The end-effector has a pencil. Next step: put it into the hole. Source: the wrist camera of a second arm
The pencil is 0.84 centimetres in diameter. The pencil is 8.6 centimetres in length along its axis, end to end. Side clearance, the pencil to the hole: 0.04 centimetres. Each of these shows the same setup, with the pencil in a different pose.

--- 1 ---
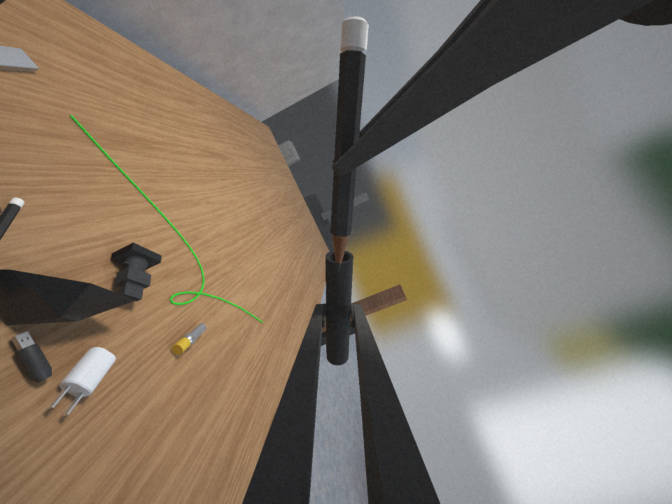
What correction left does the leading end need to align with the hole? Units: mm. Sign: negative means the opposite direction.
-0.5
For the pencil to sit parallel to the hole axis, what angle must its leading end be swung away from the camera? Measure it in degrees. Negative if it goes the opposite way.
7
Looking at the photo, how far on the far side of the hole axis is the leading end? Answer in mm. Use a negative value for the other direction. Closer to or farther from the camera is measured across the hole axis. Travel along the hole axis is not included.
-13.2
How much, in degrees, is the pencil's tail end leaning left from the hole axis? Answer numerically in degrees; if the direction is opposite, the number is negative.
-3
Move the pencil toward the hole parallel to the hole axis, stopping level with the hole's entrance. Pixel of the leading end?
(338, 271)
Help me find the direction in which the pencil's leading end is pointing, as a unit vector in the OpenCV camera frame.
[-0.06, 0.93, 0.37]

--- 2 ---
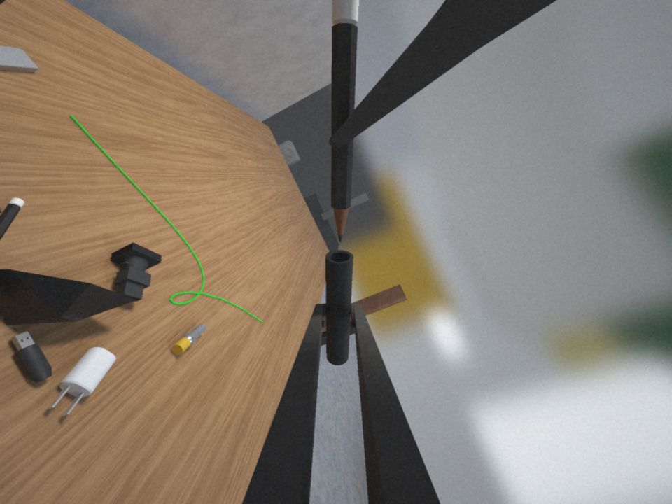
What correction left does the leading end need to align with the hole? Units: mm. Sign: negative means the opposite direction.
0.2
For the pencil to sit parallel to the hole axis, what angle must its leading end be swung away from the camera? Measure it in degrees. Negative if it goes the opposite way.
0
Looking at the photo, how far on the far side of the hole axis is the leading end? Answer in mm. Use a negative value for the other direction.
0.2
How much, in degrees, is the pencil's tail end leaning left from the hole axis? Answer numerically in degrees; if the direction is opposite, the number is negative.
0
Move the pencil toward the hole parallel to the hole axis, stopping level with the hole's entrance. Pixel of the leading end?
(339, 256)
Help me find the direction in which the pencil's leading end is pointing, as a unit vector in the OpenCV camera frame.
[-0.01, 0.88, 0.47]
